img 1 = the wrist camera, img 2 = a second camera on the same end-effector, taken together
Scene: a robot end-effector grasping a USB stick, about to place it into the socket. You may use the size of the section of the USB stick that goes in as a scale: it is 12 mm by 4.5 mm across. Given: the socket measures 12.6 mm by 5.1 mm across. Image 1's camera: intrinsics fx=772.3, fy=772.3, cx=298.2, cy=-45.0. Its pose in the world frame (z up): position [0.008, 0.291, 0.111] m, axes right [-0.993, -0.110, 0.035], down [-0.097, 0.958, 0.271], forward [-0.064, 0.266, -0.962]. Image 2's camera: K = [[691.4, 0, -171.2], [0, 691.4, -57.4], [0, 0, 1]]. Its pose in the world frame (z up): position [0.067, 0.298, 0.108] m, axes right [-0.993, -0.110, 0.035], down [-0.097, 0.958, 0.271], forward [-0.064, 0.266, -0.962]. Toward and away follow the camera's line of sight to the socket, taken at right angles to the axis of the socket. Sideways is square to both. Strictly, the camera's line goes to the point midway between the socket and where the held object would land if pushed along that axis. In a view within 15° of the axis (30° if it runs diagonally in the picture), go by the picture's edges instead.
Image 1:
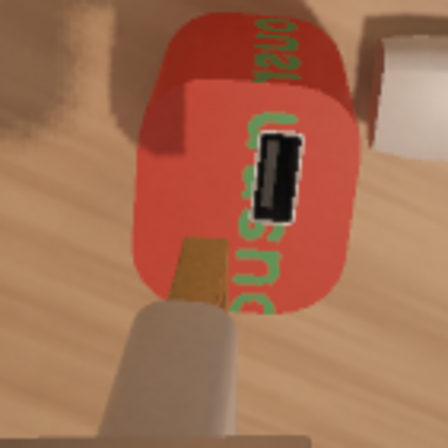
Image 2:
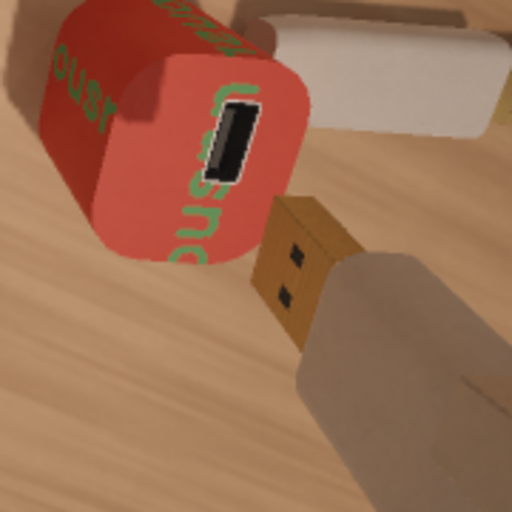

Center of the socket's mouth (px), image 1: [276, 178]
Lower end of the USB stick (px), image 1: [206, 286]
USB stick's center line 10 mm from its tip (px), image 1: [189, 366]
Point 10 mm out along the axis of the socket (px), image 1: [277, 226]
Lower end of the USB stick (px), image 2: [280, 239]
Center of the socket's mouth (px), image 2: [231, 142]
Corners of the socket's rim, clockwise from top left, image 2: [225, 101], [260, 104], [236, 182], [202, 179]
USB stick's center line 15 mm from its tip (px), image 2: [377, 355]
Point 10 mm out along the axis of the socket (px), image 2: [277, 185]
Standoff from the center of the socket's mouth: 20.9 mm
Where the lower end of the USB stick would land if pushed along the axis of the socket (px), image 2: [182, 138]
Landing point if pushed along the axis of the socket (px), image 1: [219, 173]

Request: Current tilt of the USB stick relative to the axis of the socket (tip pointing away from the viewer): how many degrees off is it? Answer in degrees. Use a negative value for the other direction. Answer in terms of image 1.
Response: -2

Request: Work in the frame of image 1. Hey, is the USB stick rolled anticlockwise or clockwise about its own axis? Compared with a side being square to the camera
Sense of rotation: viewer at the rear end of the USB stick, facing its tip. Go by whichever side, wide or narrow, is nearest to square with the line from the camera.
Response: Anticlockwise

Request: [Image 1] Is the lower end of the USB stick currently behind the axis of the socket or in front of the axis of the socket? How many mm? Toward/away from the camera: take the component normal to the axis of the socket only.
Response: In front, 0.4 mm

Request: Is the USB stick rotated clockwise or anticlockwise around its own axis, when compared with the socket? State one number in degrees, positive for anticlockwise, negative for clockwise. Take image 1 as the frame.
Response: 4

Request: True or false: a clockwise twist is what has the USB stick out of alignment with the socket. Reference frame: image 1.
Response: False

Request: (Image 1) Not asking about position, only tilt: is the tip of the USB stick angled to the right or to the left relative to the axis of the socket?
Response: Right
